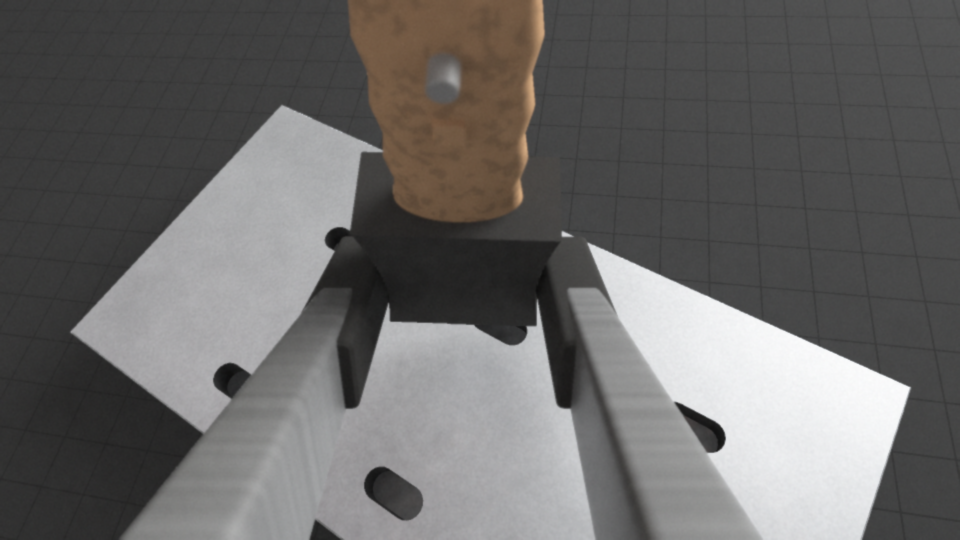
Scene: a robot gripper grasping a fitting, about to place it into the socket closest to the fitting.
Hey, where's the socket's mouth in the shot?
[499, 324]
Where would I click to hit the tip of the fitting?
[465, 312]
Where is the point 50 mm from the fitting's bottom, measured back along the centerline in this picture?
[457, 192]
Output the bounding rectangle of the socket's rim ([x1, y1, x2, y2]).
[472, 304, 527, 345]
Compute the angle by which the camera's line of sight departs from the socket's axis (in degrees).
22 deg
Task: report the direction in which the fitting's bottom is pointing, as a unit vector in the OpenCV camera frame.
[0.00, 0.40, 0.92]
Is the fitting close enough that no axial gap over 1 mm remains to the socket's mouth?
no
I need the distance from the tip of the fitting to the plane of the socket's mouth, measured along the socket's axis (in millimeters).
10.0 mm
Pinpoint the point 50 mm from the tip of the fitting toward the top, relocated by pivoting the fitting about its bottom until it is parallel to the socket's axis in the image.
[415, 174]
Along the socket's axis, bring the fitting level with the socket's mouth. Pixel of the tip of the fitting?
[472, 328]
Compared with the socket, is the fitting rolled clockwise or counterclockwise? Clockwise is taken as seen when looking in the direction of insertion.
counterclockwise
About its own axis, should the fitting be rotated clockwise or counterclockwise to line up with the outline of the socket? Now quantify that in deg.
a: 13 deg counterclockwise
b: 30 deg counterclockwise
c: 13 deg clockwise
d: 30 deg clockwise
d
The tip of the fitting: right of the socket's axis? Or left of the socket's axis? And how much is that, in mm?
left, 6.4 mm
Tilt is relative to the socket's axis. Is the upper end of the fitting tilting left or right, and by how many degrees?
Right, 6 degrees
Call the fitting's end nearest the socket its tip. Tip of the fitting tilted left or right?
Left
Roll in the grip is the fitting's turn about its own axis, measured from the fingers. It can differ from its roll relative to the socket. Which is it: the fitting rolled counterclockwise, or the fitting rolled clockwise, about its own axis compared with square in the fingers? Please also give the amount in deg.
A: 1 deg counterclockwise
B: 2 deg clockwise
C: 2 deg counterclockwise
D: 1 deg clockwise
B
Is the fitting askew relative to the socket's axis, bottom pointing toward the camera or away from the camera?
away
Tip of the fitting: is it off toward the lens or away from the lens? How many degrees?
Away from the lens, 6°
